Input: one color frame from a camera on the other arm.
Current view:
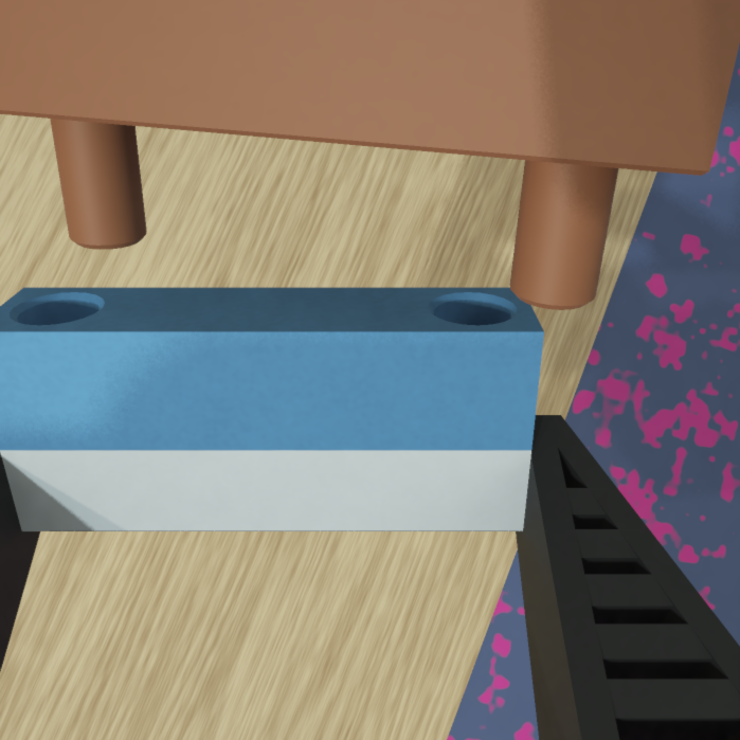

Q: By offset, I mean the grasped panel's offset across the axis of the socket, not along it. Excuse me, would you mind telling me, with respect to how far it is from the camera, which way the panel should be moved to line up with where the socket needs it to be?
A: Farther from the camera
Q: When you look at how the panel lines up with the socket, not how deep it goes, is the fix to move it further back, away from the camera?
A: Yes
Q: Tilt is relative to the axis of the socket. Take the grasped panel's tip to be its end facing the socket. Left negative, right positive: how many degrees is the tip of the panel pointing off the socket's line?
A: -2.0°
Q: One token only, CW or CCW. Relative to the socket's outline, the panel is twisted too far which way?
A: CW
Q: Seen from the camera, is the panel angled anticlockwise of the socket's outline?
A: No
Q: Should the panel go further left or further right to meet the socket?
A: left
